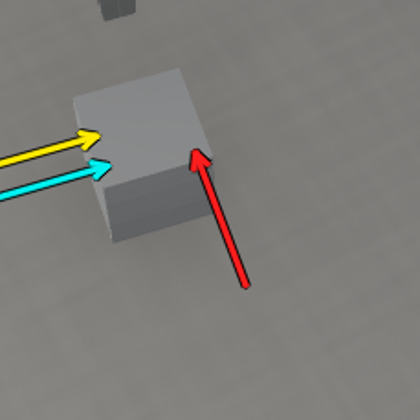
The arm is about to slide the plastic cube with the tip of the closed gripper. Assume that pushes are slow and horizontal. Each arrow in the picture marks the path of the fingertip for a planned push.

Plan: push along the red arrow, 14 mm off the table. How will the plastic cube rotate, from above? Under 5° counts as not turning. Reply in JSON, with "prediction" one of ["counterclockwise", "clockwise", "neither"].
{"prediction": "counterclockwise"}

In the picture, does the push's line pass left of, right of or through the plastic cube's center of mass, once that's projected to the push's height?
Right of it

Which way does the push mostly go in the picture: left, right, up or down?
up

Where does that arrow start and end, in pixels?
From (245, 285) to (195, 152)
